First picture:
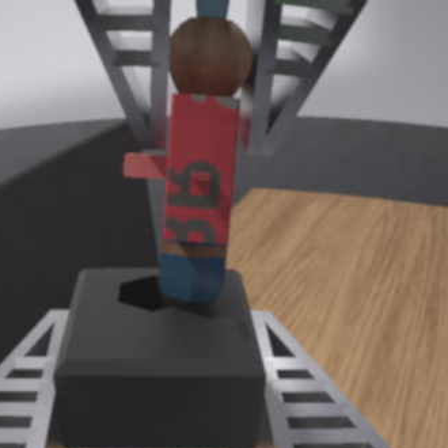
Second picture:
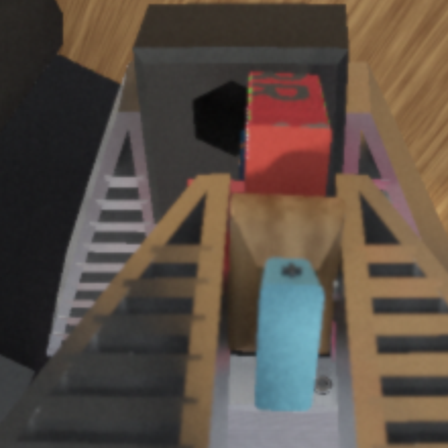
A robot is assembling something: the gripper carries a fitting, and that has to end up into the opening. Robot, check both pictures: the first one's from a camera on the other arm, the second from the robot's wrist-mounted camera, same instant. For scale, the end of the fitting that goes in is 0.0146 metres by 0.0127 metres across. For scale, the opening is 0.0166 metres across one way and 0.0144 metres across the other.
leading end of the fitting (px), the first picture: (190, 294)
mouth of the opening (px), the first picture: (153, 292)
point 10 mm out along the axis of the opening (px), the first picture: (152, 249)
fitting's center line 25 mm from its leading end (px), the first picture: (200, 170)
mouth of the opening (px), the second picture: (233, 119)
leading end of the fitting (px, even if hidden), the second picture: (275, 146)
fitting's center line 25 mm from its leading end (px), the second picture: (278, 206)
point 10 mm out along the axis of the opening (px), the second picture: (228, 151)
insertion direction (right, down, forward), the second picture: [0.02, -0.71, 0.70]
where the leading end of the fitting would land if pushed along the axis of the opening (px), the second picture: (275, 140)
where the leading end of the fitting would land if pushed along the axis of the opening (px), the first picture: (190, 302)
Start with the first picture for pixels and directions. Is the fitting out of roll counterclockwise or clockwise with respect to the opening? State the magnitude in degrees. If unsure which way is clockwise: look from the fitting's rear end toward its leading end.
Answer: 4 degrees clockwise
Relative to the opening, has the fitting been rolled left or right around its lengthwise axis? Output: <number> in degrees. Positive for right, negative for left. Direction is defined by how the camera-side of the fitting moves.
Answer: -4
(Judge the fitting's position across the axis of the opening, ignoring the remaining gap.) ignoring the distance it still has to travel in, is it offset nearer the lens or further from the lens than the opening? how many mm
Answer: nearer the lens, 4.3 mm
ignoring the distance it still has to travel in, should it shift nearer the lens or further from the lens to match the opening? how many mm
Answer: further from the lens, 4.3 mm
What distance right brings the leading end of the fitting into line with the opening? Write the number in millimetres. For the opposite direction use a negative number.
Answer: -7.7
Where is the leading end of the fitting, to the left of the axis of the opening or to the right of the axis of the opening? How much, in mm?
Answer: 7.7 mm right
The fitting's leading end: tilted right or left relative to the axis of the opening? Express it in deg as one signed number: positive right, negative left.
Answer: -3
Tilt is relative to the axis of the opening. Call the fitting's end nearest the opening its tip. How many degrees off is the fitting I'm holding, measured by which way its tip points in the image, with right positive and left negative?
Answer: -3°
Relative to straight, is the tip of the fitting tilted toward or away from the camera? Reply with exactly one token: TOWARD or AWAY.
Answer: TOWARD
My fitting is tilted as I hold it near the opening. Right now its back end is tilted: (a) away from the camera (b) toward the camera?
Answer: a
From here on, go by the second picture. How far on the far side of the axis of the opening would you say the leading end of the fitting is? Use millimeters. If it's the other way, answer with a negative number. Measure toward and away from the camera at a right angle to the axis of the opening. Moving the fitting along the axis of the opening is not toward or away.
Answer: +3.7
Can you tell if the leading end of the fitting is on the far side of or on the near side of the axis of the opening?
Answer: far side
